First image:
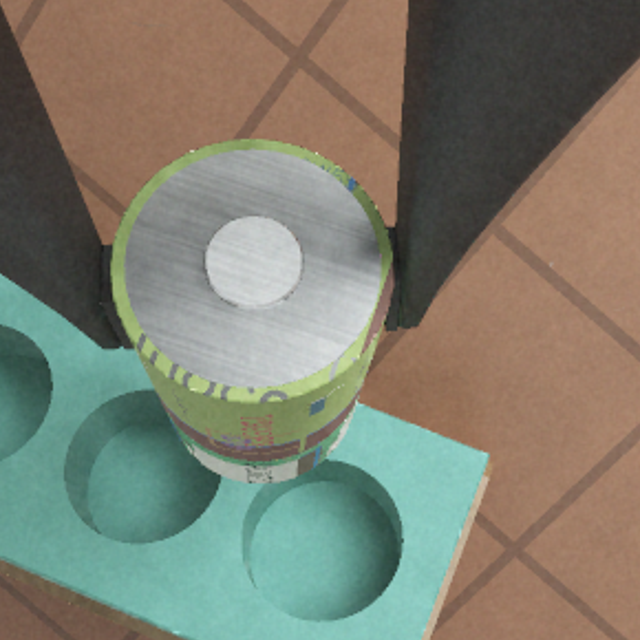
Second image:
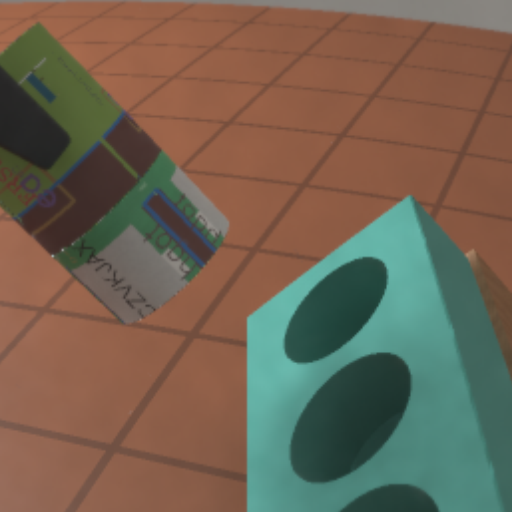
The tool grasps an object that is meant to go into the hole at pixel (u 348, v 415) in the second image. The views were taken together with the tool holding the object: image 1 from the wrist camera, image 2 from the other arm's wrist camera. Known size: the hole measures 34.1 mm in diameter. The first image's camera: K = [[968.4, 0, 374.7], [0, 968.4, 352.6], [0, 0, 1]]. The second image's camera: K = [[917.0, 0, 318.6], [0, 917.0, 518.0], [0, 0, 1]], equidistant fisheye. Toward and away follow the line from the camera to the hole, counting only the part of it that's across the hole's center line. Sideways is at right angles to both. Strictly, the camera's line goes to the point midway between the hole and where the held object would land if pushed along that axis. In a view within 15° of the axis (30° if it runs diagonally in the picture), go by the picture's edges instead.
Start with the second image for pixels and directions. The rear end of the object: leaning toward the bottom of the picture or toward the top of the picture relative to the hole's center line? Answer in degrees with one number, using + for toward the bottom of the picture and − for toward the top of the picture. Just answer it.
-5
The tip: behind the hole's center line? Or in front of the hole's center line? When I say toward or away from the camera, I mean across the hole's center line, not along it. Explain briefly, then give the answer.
The second image: tip at (173, 270), hole at (348, 415)
The first image: tip at (262, 390), hole at (144, 464)
Let g be the gap along the axis, d the offset away from the second image's camera, and s the offset downward in the second image
s ≈ 0.7 mm
In the second image it looks 50.6 mm out along the axis: 0.84 g + 0.54 d = 50.6
In the first image it looks 23.7 mm across the axis (right is positive): 0.8 d + 0.59 s = 23.7
Solving: g = 41.5 mm, d = 29.1 mm
Final answer: behind
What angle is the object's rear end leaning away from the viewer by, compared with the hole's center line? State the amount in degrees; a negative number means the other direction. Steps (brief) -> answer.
If it were straight, the object would be seen about 71° from end-on
It's seen about 75° from end-on
Its rear end leans 75 - 71 = 4° away from the viewer, so its tip points toward the viewer
Final answer: 4
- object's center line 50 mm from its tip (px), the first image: (256, 296)
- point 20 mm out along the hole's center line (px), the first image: (123, 438)
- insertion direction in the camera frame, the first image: [-0.02, 0.36, 0.93]
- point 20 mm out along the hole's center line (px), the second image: (286, 362)
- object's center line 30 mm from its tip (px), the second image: (80, 176)
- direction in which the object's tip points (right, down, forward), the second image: [0.61, 0.58, 0.53]
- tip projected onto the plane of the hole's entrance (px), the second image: (297, 375)
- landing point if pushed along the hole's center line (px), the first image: (278, 453)
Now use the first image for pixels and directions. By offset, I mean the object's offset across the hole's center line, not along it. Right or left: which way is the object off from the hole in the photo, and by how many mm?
Right, 26.4 mm
